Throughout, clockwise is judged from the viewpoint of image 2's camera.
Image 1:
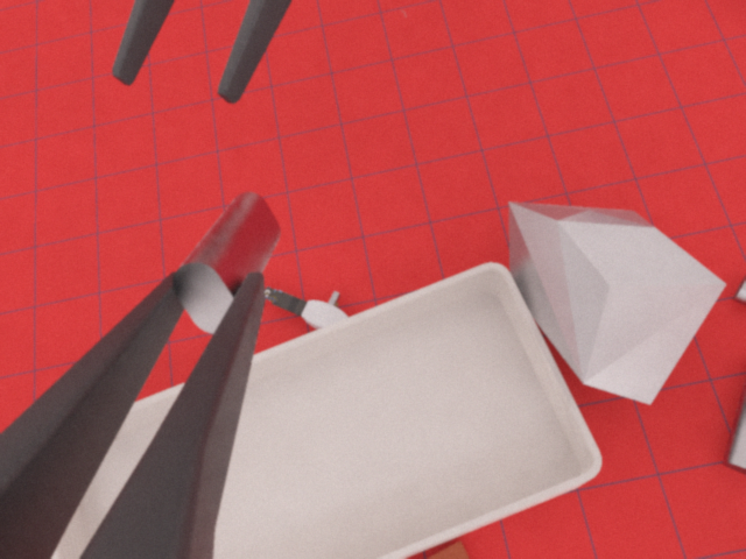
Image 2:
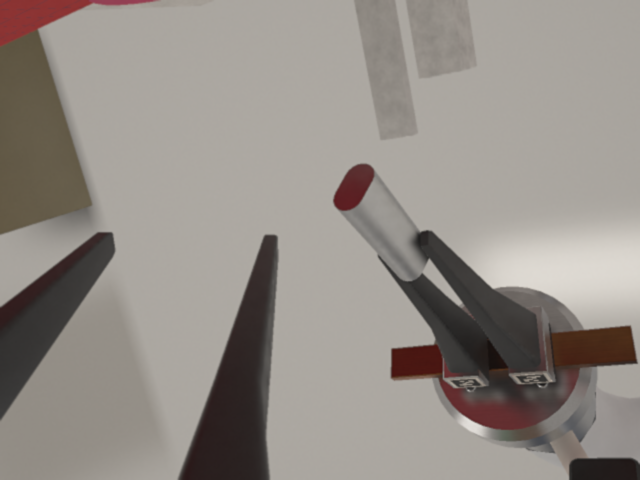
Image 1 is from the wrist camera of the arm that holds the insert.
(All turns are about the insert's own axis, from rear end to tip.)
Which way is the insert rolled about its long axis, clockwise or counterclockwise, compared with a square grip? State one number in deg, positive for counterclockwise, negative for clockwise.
-28
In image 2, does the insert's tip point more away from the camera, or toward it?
Toward
